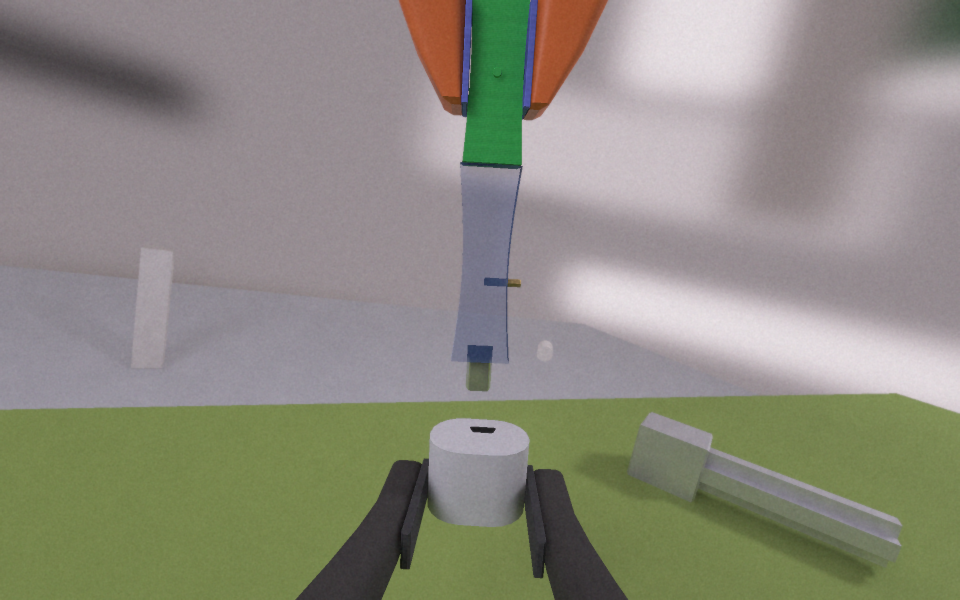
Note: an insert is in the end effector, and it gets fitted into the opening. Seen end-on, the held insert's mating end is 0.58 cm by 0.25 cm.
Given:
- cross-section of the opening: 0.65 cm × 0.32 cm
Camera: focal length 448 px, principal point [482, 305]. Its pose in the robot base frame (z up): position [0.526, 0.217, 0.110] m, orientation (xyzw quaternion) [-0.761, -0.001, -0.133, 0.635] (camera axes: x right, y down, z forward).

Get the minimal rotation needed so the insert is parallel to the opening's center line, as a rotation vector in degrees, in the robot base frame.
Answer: [0, 0, 0]

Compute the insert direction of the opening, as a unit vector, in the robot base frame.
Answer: [0.15, 0.00, -0.99]

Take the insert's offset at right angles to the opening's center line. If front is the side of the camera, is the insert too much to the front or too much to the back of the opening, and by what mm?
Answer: Too much to the front, 5.7 mm.

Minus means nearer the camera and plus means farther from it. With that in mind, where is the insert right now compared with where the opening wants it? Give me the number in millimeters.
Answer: -5.7 mm

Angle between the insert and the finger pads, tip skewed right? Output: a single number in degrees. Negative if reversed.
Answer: 0

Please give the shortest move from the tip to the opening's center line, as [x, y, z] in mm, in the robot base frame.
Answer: [2.7, 5.3, 0.4]

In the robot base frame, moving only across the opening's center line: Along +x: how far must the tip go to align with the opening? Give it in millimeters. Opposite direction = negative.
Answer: +2.7

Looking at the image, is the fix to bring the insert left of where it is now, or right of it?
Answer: The fix is to bring it right.

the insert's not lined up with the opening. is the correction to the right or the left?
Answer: to the right
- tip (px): [478, 389]
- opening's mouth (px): [482, 429]
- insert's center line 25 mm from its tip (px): [484, 281]
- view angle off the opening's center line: 64°
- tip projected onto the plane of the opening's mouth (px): [475, 440]
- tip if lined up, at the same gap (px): [485, 380]
